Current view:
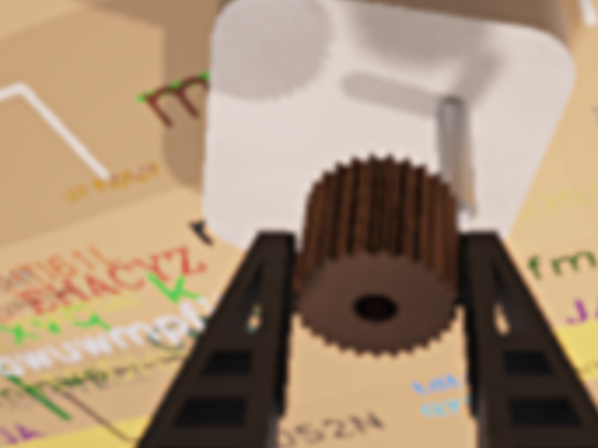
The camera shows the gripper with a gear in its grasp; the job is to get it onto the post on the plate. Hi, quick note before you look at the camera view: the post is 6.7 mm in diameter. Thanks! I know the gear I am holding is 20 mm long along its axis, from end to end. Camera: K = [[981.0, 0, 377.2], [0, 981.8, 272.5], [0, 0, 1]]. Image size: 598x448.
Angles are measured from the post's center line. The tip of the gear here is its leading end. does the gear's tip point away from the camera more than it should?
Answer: yes

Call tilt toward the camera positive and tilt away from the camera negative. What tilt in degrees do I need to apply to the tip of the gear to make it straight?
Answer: +4°

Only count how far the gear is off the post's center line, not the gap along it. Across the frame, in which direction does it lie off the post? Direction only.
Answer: left

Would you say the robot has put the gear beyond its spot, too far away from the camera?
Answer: No

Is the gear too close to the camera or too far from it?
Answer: Too close

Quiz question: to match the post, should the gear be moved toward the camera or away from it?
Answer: Away from it
